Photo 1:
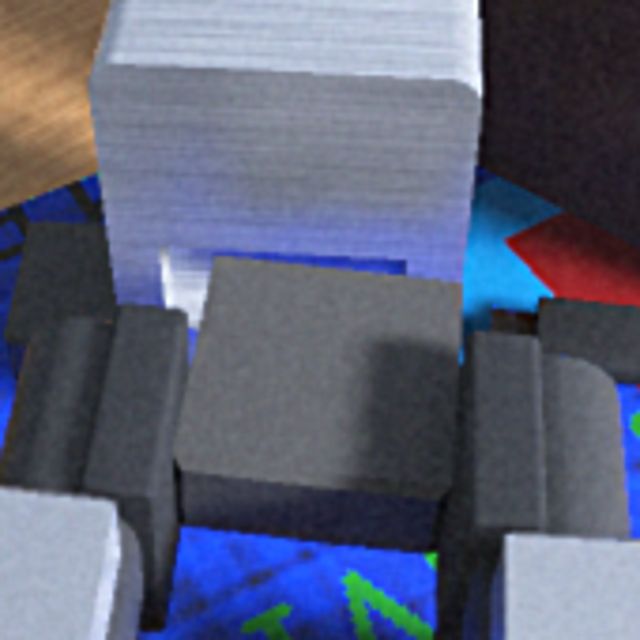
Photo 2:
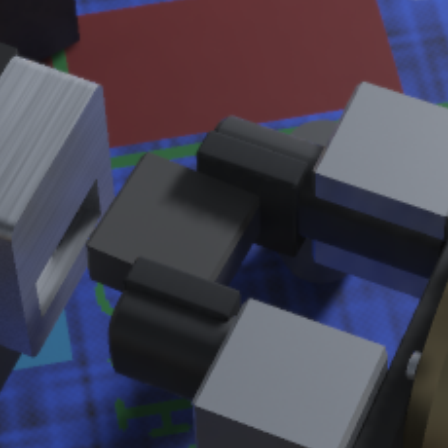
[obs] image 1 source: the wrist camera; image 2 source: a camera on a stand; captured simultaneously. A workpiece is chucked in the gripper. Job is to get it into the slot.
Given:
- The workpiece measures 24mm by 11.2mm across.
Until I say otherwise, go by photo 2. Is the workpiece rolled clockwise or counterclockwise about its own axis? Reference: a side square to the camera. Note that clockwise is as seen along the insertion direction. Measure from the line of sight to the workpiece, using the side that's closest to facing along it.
clockwise
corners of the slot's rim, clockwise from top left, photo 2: (96, 177), (101, 214), (41, 319), (35, 283)
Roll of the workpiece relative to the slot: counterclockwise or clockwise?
clockwise
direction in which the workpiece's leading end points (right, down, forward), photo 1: [0.13, -0.70, 0.71]
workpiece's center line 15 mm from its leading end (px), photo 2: (185, 242)
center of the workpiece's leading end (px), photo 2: (115, 213)
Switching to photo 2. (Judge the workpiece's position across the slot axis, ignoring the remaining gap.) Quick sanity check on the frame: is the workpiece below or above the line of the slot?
Above
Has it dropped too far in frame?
No
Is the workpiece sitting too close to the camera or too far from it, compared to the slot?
Too close
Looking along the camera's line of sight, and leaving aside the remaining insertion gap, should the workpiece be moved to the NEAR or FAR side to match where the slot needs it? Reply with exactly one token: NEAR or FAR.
FAR
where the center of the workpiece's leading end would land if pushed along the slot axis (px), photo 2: (80, 200)
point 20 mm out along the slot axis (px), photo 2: (164, 283)
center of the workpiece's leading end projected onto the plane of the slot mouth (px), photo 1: (340, 245)
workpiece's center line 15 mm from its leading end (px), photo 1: (320, 422)
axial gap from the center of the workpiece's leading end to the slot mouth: 7.4 mm
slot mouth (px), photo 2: (69, 247)
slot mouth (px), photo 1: (283, 294)
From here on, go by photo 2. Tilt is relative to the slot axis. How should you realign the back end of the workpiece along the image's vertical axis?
Tilt it up
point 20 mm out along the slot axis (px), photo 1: (266, 448)
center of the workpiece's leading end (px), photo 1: (336, 299)
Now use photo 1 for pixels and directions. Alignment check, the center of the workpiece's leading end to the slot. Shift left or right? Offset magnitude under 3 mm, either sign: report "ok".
left
